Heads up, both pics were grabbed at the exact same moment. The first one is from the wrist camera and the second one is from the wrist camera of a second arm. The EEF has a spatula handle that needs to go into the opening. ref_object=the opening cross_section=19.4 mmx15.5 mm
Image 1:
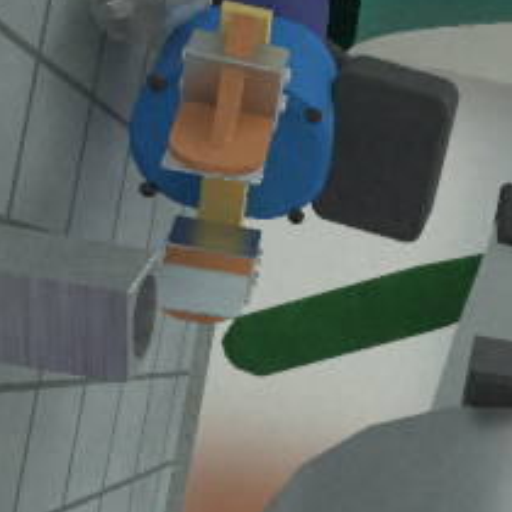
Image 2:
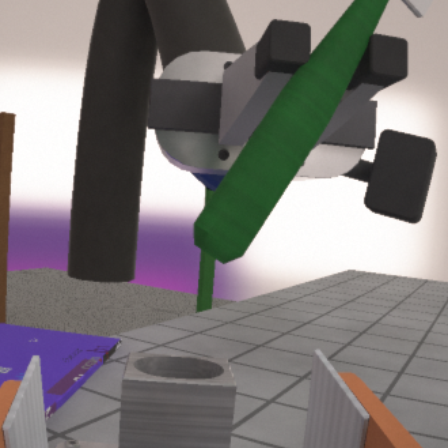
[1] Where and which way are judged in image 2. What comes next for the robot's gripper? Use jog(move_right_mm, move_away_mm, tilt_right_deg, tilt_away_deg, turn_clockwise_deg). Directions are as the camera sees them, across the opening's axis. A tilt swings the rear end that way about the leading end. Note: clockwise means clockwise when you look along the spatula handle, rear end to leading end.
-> jog(-4.6, -16.4, -29, -5, 20)
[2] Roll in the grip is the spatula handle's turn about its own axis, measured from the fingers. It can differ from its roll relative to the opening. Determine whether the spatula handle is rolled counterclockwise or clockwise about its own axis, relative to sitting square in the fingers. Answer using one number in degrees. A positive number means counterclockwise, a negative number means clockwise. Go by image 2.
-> 21
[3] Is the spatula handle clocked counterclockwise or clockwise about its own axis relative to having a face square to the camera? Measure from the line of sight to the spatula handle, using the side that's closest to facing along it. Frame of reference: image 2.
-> Counterclockwise
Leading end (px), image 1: (233, 351)
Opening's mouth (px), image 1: (144, 316)
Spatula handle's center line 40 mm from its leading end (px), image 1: (414, 301)
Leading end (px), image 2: (208, 254)
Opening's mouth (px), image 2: (179, 367)
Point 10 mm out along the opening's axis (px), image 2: (182, 321)
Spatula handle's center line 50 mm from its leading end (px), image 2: (320, 83)
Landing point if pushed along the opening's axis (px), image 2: (201, 348)
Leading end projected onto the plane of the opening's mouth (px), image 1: (119, 333)
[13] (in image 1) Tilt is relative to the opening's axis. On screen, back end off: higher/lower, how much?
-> Higher, 23°
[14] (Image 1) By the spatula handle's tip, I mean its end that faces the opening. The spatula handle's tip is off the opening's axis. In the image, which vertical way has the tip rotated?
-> Down
